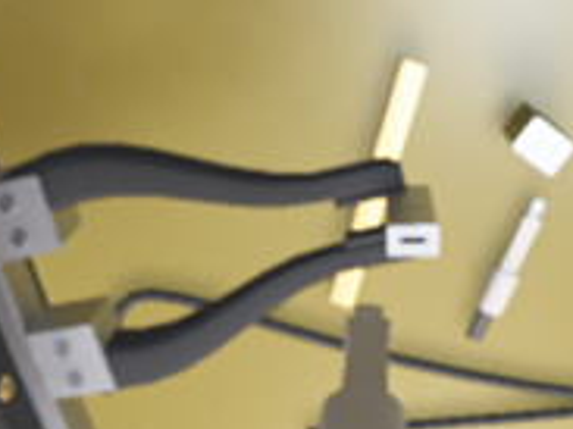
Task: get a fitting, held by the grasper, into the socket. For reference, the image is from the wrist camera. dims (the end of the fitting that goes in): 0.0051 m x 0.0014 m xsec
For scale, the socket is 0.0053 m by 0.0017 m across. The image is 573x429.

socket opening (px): (413, 240)
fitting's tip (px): (369, 307)
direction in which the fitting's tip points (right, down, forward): [0.04, -0.26, 0.96]
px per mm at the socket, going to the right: 5.3
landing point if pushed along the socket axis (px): (368, 254)
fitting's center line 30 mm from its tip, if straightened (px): (370, 407)

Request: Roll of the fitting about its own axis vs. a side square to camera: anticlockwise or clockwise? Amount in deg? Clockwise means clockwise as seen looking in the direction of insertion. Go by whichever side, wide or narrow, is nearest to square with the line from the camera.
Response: Hard to tell from this view: probably between 7° clockwise and 23° anticlockwise. I'd look again from closer, or from another side.

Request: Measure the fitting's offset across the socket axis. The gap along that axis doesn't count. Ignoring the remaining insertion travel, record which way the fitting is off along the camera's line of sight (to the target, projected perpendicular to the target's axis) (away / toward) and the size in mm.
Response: Away, 2.1 mm

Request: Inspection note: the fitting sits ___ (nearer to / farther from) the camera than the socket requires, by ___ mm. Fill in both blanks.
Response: Farther from, 2.1 mm

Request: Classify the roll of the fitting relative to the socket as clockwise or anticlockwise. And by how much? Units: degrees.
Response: Unclear from this view: somewhere between 20° clockwise and 10° anticlockwise. I'd look again from closer, or from another side.

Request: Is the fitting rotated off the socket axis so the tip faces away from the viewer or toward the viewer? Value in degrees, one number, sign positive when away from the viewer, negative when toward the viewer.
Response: 1

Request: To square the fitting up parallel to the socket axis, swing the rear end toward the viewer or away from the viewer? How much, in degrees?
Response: away, 1°
